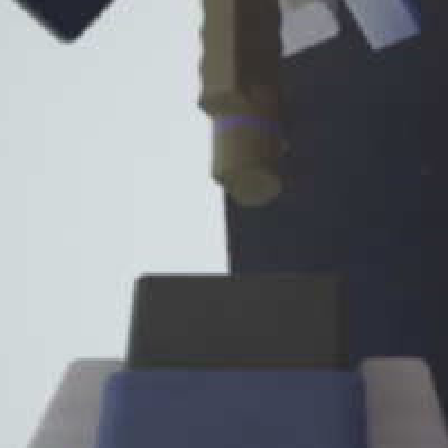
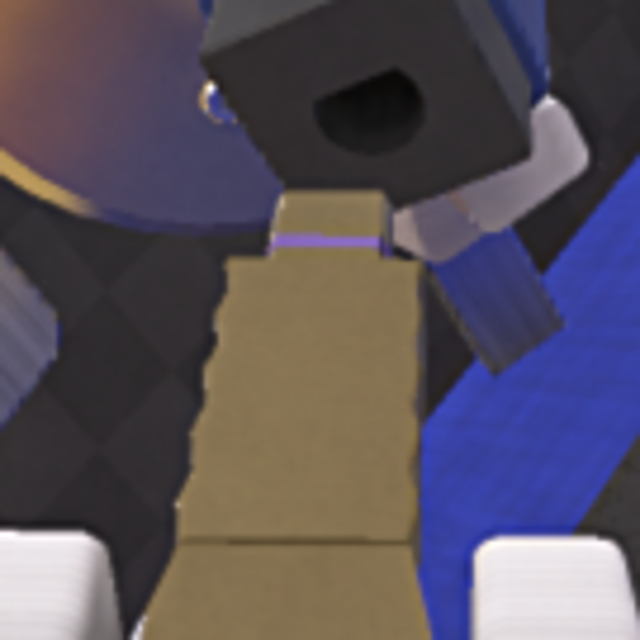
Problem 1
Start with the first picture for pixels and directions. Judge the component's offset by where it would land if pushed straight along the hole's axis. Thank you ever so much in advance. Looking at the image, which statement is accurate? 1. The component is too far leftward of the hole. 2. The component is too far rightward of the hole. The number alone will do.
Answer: 1
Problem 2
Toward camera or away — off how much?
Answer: 1.3 mm toward the camera.
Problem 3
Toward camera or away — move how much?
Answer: 1.3 mm away from the camera.
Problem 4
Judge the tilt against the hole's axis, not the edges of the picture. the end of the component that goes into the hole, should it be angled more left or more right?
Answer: left
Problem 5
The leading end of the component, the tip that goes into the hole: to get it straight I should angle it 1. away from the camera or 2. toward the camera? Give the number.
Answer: 1
